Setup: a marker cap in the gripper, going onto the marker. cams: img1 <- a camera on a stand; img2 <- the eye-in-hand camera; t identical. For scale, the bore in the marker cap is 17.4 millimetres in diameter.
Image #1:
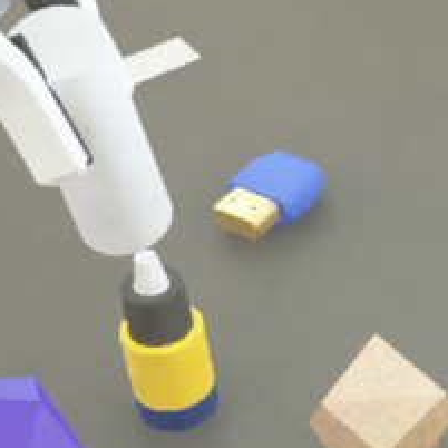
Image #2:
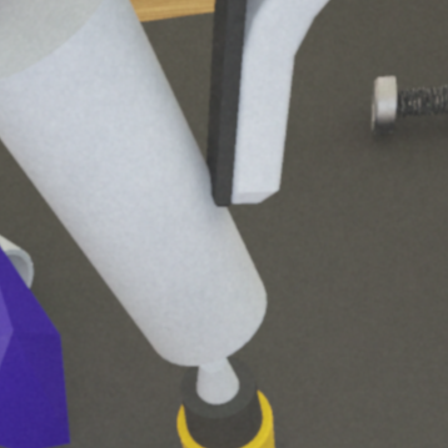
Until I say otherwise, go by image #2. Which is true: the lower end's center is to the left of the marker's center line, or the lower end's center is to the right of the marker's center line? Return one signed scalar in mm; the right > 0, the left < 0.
0.4

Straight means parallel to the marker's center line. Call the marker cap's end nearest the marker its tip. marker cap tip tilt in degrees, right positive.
13

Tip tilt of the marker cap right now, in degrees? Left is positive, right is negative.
-13°

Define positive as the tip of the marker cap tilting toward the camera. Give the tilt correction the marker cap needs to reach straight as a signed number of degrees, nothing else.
-3

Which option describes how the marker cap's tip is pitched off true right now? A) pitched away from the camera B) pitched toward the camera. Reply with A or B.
B

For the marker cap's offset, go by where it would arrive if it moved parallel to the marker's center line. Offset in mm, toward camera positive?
-2.4 mm

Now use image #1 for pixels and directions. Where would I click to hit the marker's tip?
[145, 256]

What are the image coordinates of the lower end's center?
[126, 219]

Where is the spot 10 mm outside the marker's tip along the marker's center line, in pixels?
[137, 222]

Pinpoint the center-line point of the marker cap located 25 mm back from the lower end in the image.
[96, 145]

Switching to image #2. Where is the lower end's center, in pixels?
[206, 314]

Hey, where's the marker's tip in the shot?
[212, 361]

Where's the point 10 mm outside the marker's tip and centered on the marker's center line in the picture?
[206, 328]

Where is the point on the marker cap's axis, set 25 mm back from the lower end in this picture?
[145, 212]

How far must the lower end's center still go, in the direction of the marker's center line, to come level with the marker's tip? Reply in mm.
10.6 mm

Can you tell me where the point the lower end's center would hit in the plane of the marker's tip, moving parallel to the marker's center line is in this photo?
[213, 350]

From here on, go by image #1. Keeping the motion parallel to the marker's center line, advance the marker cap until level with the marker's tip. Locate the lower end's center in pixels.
[134, 255]

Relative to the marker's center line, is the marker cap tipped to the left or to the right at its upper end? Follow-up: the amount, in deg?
6 degrees left

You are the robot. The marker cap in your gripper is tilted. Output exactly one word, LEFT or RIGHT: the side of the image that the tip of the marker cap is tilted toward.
RIGHT
